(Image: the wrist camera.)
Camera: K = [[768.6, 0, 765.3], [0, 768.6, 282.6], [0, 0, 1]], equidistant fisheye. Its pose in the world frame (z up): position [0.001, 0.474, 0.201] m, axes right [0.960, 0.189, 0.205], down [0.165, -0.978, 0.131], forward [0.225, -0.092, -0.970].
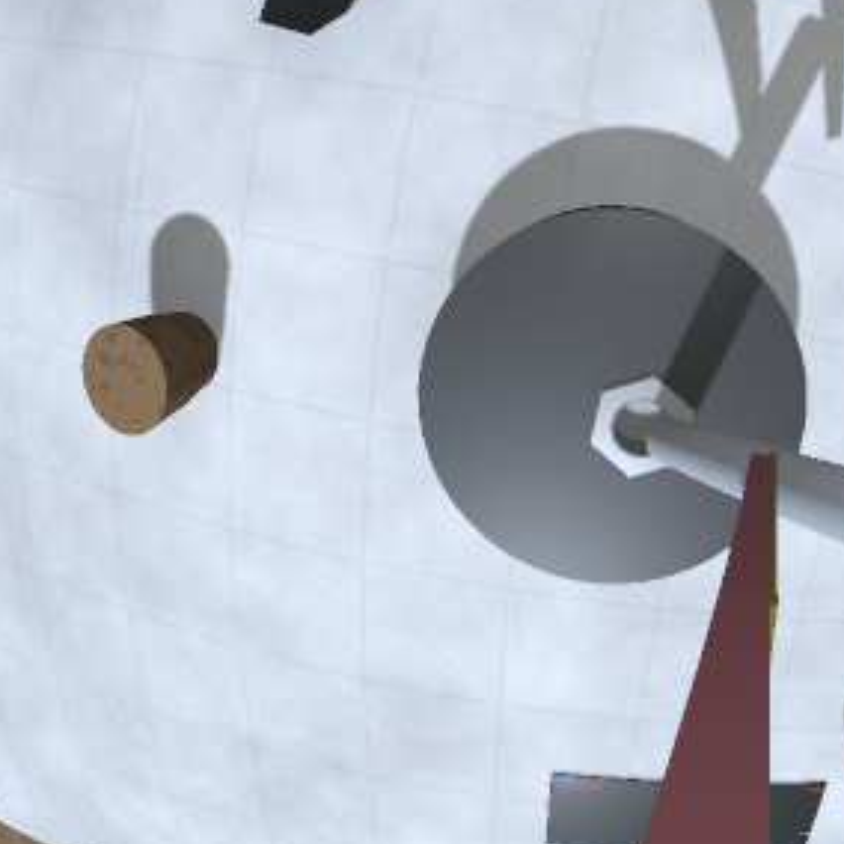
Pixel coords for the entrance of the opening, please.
[642, 428]
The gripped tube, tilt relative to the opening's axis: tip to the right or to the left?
Left
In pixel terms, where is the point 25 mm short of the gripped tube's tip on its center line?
[710, 456]
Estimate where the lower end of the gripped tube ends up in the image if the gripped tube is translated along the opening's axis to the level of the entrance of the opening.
[666, 434]
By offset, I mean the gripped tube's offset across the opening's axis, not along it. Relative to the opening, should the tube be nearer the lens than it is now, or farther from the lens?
Nearer
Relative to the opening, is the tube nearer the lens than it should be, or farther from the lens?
Farther
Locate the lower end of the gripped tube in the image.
[667, 440]
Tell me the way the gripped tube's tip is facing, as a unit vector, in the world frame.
[-0.22, -0.23, -0.95]
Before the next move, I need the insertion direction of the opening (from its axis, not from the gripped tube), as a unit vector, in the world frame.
[0.00, 0.00, -1.00]
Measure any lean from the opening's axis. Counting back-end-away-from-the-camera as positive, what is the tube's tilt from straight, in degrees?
-8 degrees
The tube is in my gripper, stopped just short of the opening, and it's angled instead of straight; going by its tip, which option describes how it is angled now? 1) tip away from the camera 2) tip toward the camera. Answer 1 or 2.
1
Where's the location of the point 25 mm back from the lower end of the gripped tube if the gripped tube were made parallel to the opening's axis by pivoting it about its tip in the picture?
[678, 481]
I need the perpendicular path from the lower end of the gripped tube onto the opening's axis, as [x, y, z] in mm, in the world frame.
[-5.9, 0.7, 0.0]
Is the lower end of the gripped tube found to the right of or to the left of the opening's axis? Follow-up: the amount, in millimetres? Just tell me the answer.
Right, 5.3 mm
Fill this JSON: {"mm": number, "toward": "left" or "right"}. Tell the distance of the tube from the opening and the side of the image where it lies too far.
{"mm": 5.3, "toward": "right"}
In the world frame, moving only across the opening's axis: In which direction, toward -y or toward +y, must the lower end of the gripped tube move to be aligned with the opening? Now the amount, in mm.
+y, 0.7 mm
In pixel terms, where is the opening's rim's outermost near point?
[636, 401]
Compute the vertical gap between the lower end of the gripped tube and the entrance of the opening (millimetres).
4.0 mm
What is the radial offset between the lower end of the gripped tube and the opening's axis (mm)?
6.0 mm
